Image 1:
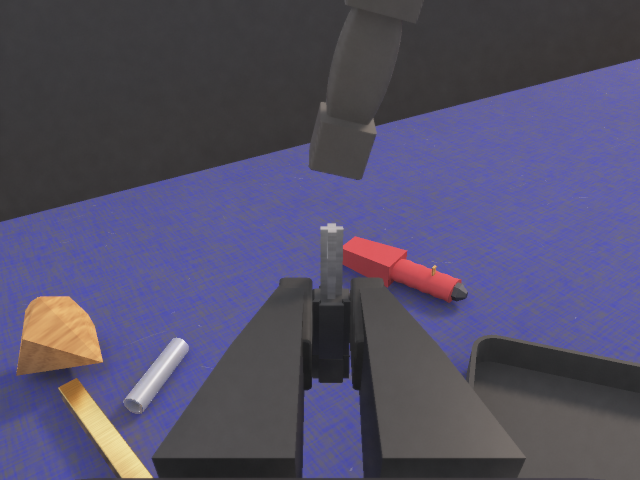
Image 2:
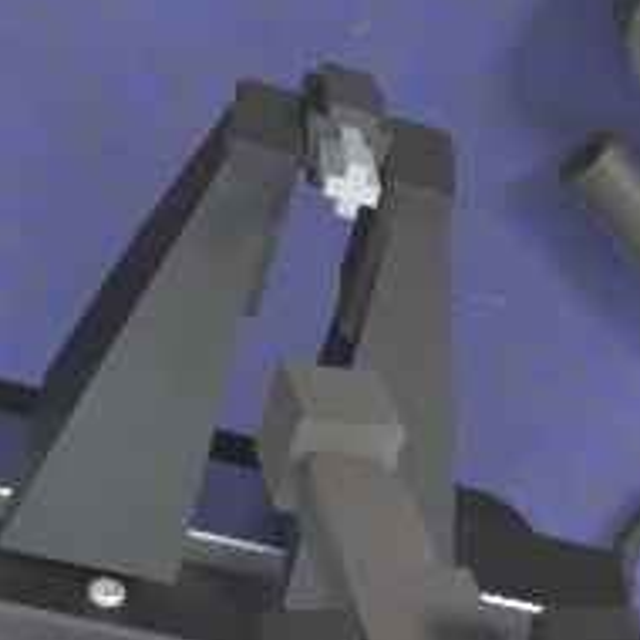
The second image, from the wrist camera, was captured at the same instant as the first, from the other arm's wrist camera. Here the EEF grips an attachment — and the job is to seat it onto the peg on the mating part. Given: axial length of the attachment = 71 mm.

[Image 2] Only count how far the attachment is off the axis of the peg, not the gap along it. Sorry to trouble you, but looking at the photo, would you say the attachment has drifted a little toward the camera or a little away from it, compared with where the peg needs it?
away

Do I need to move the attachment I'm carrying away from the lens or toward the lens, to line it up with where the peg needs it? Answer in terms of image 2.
I need to move it toward the lens.

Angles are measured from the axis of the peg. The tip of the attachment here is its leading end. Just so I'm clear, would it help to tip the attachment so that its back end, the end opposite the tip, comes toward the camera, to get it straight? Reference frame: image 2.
Yes

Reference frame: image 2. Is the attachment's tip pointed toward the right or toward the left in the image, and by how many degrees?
Toward the left, 9°

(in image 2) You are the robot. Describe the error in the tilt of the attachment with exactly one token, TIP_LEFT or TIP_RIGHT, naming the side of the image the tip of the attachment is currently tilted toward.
TIP_LEFT

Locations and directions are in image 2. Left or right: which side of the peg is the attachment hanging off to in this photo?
left

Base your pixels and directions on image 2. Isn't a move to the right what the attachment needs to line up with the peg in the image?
Yes

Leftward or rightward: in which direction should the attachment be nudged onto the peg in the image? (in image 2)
Rightward
